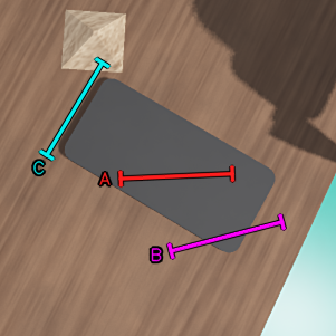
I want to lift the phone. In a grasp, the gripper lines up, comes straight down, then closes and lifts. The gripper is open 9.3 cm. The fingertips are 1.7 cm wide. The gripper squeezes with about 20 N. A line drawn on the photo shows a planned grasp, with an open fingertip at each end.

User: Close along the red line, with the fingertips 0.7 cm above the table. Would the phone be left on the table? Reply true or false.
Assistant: true
